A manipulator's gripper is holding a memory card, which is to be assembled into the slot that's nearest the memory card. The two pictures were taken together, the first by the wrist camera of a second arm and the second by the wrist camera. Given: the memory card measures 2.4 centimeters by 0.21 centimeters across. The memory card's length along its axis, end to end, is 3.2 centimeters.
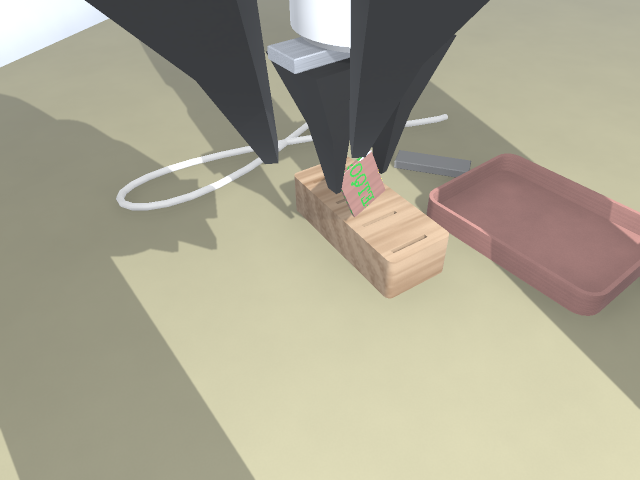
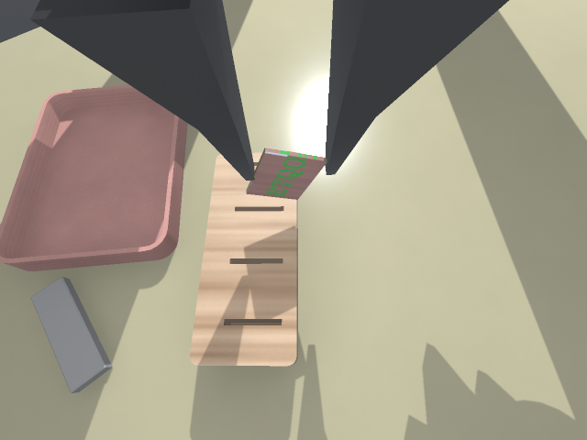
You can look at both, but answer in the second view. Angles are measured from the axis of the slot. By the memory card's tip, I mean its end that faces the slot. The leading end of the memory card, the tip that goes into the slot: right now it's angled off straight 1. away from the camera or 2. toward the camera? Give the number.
1
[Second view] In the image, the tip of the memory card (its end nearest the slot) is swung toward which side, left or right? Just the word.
left
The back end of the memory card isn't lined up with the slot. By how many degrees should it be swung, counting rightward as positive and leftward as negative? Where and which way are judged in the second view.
-20.7°
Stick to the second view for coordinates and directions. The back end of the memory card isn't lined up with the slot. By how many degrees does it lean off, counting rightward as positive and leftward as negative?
+20.7°
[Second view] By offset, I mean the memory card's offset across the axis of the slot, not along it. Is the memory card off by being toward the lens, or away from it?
Toward the lens, 2.3 mm.
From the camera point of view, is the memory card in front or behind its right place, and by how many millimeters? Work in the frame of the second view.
In front, 2.3 mm
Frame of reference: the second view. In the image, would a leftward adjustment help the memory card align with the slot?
Yes
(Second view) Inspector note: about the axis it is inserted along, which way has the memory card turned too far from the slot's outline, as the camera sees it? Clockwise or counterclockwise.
counterclockwise
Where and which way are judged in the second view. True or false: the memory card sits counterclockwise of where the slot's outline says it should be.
True.
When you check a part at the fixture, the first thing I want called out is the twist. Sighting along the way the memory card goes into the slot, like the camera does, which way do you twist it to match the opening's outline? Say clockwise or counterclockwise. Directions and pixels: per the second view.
clockwise
